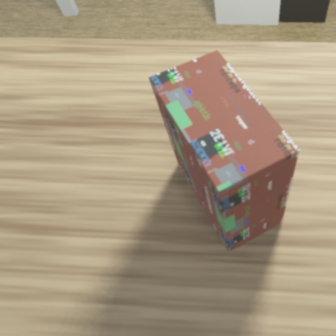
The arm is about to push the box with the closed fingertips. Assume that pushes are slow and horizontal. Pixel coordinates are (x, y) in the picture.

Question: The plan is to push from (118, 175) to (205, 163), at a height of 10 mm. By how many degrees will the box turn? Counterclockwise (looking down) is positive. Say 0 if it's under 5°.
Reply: -31
